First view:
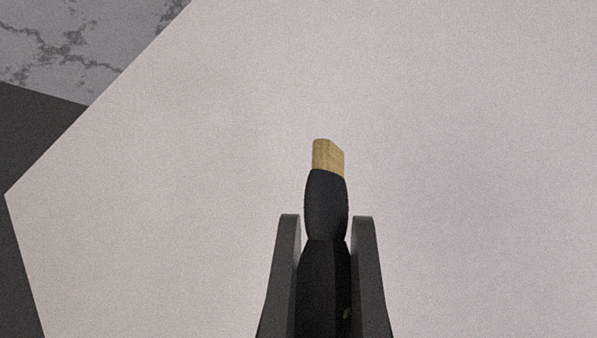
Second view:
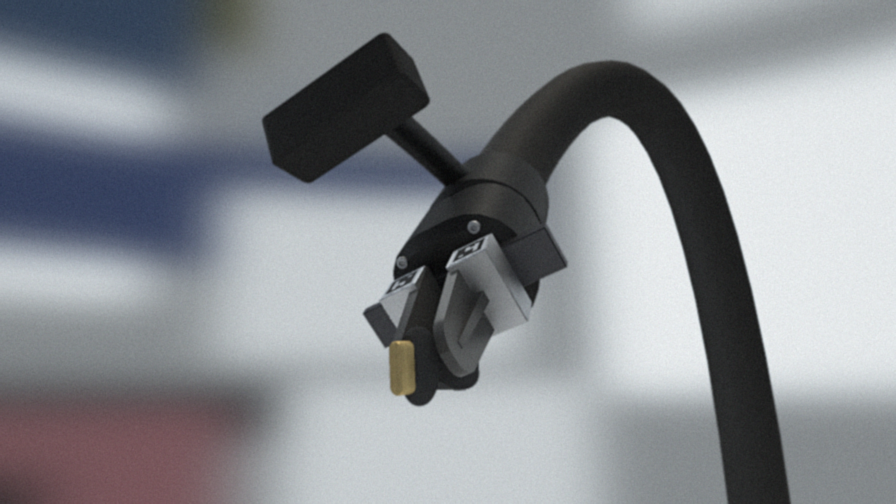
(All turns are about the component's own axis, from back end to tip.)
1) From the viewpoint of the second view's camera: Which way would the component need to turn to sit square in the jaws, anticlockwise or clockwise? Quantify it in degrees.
18.6° anticlockwise

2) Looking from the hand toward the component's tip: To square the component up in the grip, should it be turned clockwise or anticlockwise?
Clockwise

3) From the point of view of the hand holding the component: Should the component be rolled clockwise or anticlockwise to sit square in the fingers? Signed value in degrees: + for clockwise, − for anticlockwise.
18.6
